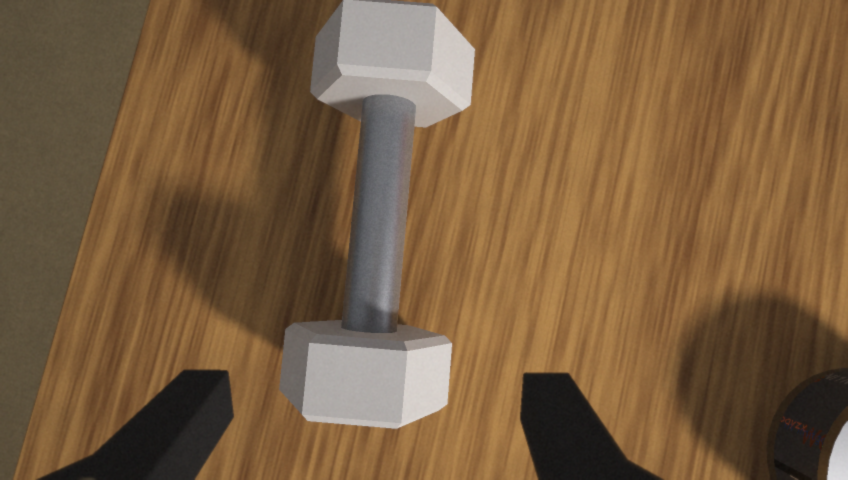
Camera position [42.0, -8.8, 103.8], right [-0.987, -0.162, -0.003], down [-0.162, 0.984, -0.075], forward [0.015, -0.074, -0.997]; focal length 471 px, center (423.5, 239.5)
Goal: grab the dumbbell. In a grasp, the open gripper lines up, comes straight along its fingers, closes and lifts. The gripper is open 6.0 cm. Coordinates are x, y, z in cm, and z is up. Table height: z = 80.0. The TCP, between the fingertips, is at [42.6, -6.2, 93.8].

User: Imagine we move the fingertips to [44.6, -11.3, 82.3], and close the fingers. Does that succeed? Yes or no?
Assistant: Yes
